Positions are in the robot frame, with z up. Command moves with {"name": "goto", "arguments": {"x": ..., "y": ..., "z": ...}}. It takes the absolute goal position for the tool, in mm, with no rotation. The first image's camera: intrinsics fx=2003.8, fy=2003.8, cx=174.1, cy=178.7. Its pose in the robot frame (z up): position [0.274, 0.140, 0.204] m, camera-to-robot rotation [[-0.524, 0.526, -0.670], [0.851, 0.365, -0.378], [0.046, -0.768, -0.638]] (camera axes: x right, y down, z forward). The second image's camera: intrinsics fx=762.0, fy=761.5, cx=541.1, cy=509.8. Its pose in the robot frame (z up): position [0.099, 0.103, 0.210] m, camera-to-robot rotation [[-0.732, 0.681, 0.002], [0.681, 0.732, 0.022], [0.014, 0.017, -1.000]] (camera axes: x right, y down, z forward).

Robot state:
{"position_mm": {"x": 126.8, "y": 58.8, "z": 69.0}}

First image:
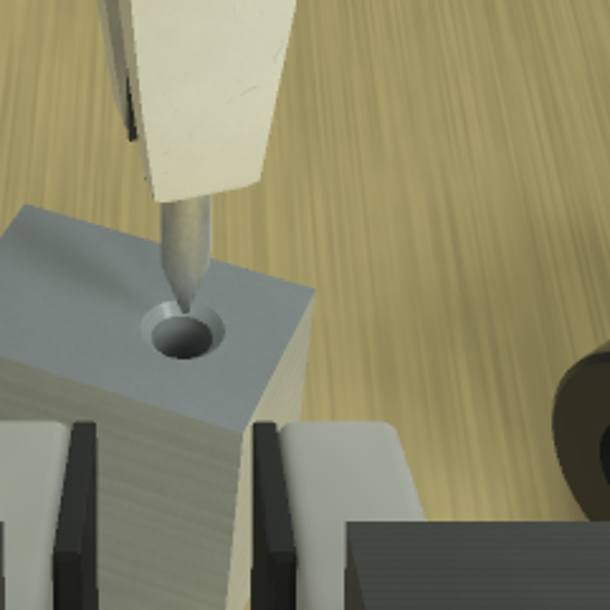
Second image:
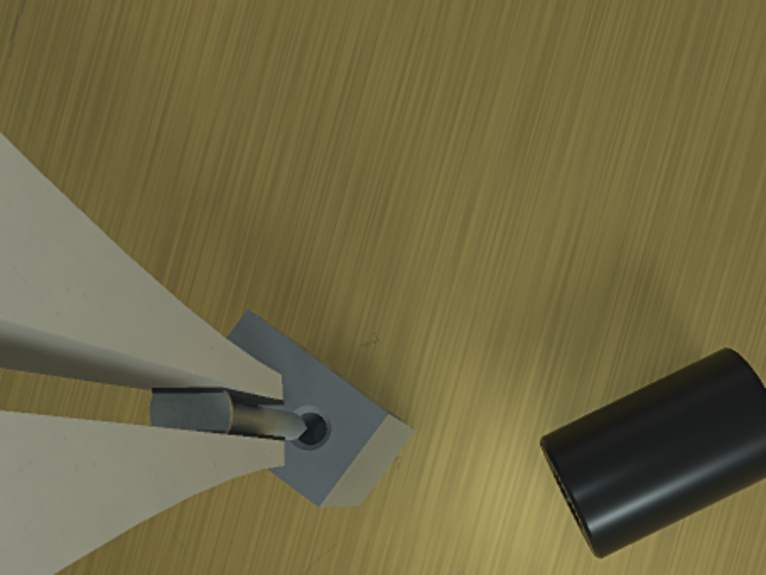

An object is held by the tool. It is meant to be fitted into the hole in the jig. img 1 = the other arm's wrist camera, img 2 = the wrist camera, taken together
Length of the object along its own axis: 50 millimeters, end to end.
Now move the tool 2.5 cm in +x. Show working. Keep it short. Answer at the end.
Now at {"x": 126.8, "y": 58.8, "z": 69.0}
Move by {"x": 25.0, "y": 0.0, "z": 0.0}
x: 126.8 + 25.0 = 151.8
y: 58.8 + 0.0 = 58.8
z: 69.0 + 0.0 = 69.0
Answer: {"name": "goto", "arguments": {"x": 151.8, "y": 58.8, "z": 69.0}}

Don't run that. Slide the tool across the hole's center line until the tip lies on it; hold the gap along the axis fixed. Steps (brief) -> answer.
Now at {"x": 126.8, "y": 58.8, "z": 69.0}
Move by {"x": -0.1, "y": -0.2, "z": 0.0}
x: 126.8 - 0.1 = 126.7
y: 58.8 - 0.2 = 58.6
z: 69.0 + 0.0 = 69.0
Answer: {"name": "goto", "arguments": {"x": 126.7, "y": 58.6, "z": 69.0}}
